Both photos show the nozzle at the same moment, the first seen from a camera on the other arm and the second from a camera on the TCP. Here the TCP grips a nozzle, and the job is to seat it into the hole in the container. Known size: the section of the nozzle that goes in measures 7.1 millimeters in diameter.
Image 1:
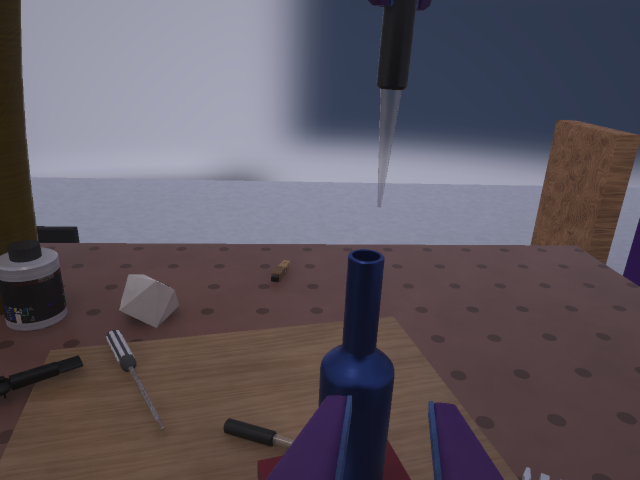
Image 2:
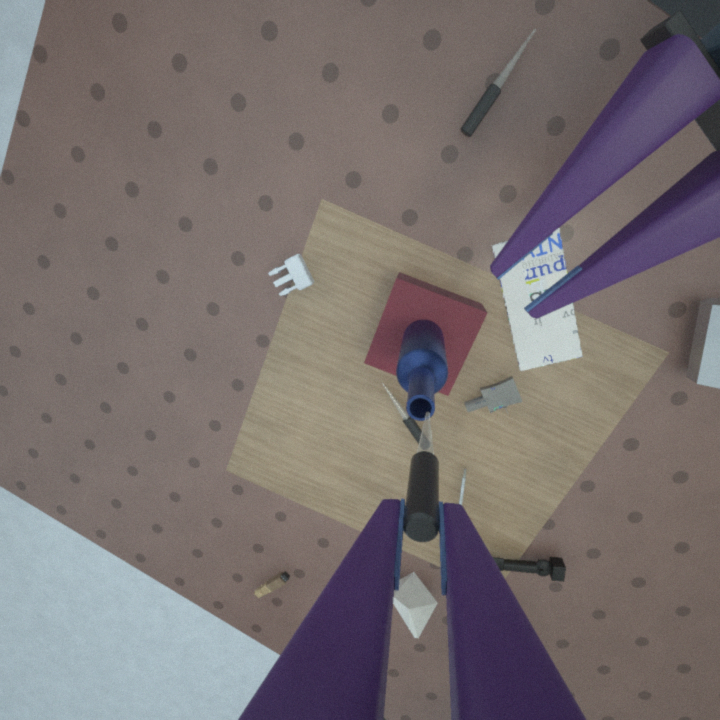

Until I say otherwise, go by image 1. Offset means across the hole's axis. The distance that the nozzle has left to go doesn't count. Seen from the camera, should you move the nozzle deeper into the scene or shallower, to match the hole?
Deeper

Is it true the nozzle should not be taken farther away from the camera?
No

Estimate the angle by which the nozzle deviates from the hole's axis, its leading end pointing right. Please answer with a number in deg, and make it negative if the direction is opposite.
-1

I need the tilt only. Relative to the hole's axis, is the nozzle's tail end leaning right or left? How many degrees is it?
Right, 1°

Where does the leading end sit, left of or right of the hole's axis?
Right

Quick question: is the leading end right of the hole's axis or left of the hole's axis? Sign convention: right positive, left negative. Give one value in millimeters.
3.2

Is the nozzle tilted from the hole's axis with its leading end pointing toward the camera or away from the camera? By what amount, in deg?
Toward, 1°
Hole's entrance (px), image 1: [366, 255]
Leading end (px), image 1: [378, 207]
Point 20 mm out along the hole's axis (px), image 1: [370, 207]
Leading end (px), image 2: [427, 413]
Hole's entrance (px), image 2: [420, 408]
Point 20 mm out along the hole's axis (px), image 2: [419, 426]
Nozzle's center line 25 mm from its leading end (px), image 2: [426, 440]
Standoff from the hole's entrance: 22.9 mm
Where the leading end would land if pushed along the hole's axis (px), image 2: [427, 394]
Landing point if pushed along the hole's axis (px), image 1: [374, 264]
